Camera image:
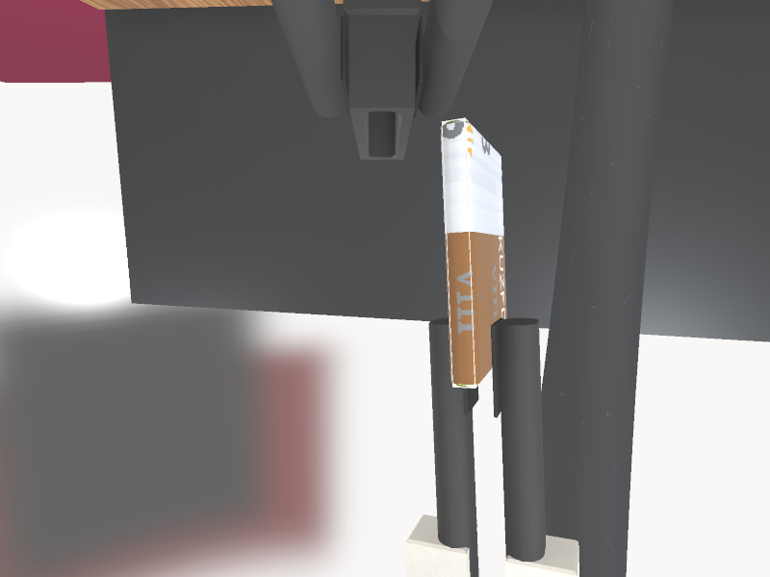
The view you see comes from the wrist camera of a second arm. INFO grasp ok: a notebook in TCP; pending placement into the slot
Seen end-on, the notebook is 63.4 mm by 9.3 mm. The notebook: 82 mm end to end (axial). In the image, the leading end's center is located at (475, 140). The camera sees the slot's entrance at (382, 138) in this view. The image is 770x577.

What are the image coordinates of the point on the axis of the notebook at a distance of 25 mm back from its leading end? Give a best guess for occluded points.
(477, 210)

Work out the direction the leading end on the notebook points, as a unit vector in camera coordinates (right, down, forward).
[-0.05, -1.00, -0.05]

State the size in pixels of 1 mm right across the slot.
2.8

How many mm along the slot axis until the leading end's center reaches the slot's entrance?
0.9 mm

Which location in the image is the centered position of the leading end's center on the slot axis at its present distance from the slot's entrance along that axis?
(382, 141)

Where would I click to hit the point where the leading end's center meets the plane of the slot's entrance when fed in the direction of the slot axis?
(475, 138)

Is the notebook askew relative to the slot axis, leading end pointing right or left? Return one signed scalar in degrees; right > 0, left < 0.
-3

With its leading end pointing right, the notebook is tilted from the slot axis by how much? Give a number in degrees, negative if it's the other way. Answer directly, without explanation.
-3

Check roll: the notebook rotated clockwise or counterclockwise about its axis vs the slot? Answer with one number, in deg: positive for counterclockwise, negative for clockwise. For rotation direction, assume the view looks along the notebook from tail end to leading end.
+23

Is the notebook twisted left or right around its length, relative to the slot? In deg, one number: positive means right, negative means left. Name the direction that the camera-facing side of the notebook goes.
-23

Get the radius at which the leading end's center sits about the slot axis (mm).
33.5
